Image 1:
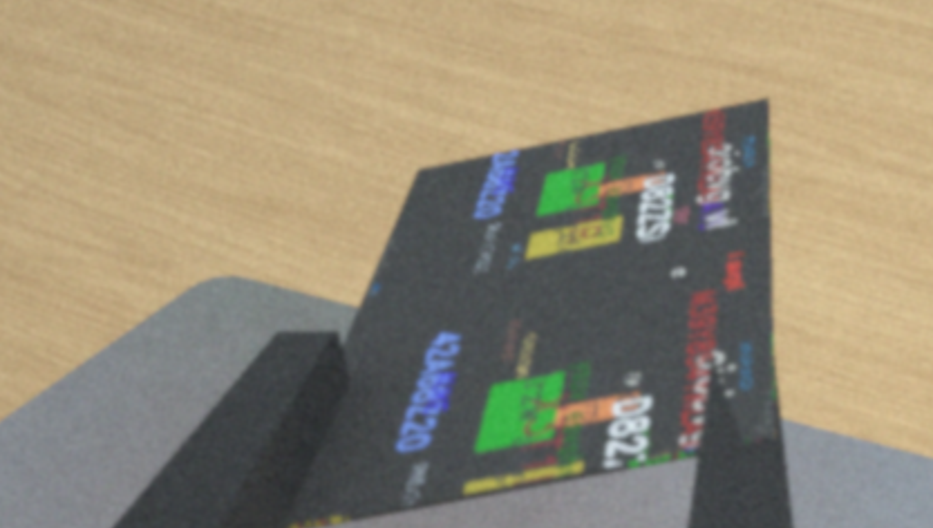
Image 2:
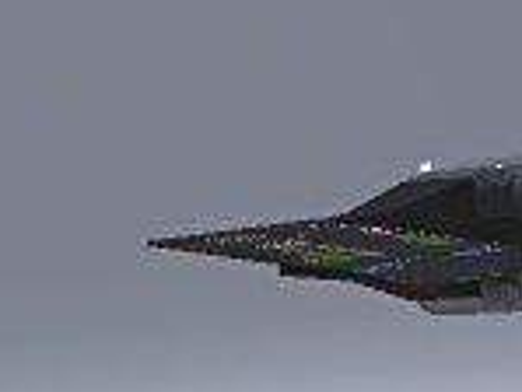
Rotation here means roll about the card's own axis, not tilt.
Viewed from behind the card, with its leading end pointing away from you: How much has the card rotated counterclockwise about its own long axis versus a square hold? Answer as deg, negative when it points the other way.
11
